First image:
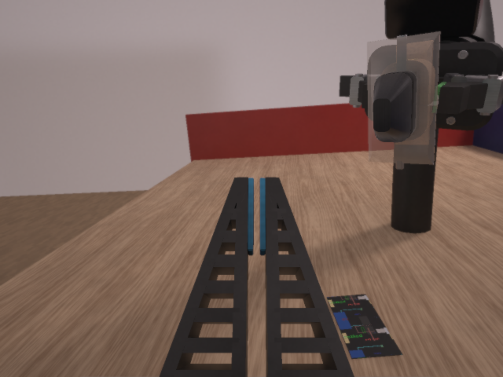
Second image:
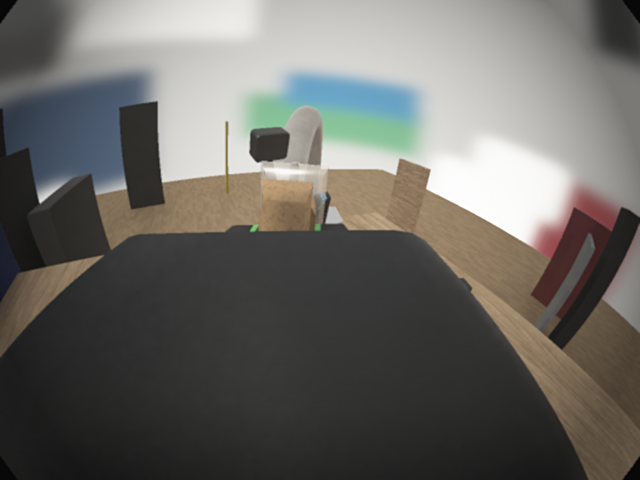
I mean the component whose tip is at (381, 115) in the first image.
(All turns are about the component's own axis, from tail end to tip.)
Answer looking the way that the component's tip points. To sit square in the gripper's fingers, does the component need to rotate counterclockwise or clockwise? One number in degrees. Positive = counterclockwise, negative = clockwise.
6

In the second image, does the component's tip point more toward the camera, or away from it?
away

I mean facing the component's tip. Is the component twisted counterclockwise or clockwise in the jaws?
counterclockwise

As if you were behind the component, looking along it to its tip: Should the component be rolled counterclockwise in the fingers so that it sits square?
yes

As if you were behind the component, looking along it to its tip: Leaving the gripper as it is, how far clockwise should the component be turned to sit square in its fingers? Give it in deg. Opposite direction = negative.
-6
